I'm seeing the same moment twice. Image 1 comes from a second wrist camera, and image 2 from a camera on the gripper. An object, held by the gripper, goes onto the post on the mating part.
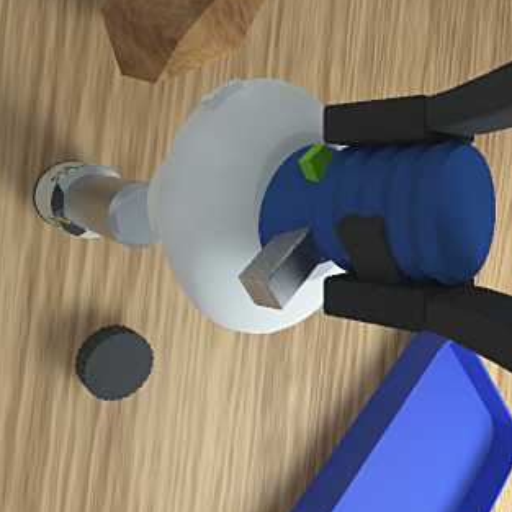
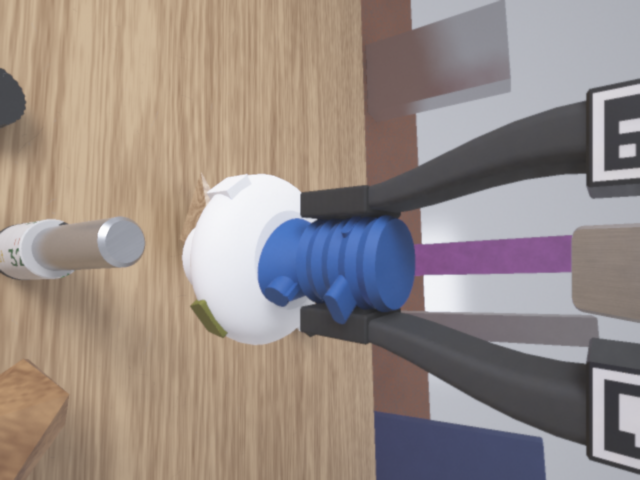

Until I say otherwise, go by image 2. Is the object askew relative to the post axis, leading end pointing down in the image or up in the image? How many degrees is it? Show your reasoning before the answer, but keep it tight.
Leading end at (216, 257)
50 mm back along its center line: (315, 260)
If it were straight, that would be at (330, 250)
The difference has a component of 8.1 px down in the image
At about 3.12 px/mm, that's 8.1 / 3.12 = 2.6 mm
Its rear end leans asin(2.6 / 50) = 3° that way, so its leading end points up in the image
Answer: Up, 3°
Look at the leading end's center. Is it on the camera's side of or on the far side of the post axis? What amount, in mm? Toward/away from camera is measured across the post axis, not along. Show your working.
Image 2: leading end at (216, 257), post at (125, 241)
Image 1: leading end at (197, 202), post at (145, 216)
Let g be the gap along the axis, d the offset away from image 2's camera, and s the offset downward in image 2
s ≈ 9.4 mm
In image 2 it looks 30.7 mm out along the axis: 0.57 g + 0.82 d - 0.04 s = 30.7
In image 1 it looks 11.2 mm out along the axis: 0.38 g - 0.86 d - 0.33 s = 11.2
Solving: g = 48.0 mm, d = 4.6 mm
Answer: Far side, 4.6 mm
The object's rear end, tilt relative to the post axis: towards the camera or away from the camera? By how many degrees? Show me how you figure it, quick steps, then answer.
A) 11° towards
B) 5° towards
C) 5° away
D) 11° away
Leading end at (216, 257)
50 mm back along its center line: (315, 260)
If it were straight, that would be at (330, 250)
The difference has a component of 13.0 px towards the camera
At about 1.41 px/mm, that's 13.0 / 1.41 = 9.2 mm
Its rear end leans asin(9.2 / 50) = 11° that way, so its leading end points away from the camera
Answer: A
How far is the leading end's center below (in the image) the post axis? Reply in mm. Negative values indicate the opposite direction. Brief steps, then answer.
Leading end at (216, 257), post at (125, 241)
Gap along the axis ≈ 48.0 mm
Pushed straight on, it lands at (136, 261)
Its miss has a component of 20.9 px down in the image
Scale that way ≈ 2.22 px/mm
Offset = 20.9 / 2.22 = 9.4 mm
Answer: 9.4
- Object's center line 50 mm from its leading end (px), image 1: (345, 207)
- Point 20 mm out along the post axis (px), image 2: (156, 238)
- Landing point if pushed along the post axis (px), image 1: (131, 189)
